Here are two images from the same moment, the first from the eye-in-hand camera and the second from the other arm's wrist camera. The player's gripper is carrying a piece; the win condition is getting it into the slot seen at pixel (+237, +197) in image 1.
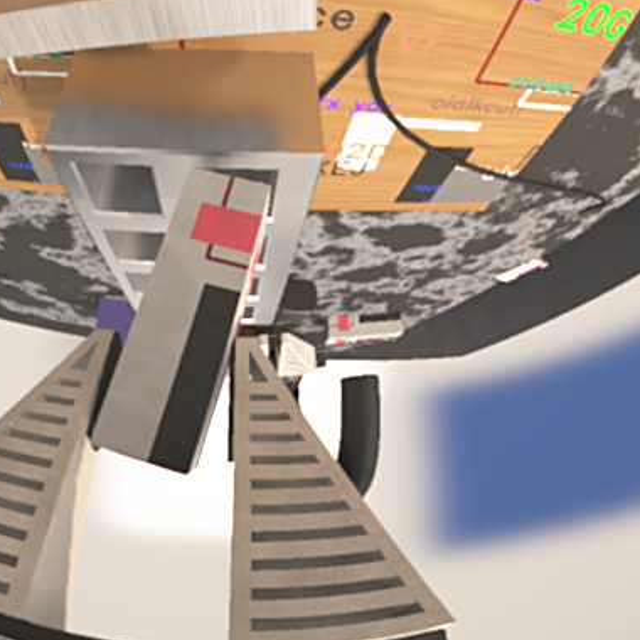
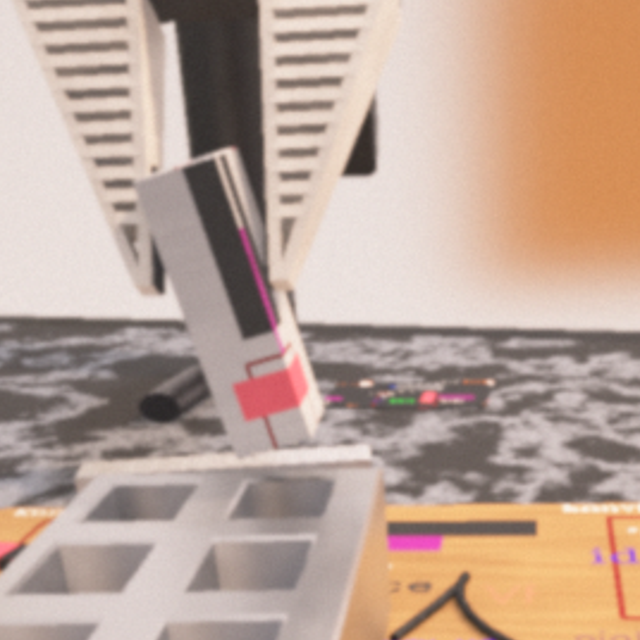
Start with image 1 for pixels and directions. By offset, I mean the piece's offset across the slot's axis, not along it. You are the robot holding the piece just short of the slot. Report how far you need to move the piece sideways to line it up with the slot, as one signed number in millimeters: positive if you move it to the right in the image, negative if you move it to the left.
+2 mm
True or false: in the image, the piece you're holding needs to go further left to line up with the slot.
False
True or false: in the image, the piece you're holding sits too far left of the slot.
True
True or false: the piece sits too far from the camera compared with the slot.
False
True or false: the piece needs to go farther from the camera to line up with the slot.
True
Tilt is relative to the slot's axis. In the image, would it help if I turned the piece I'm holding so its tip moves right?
No
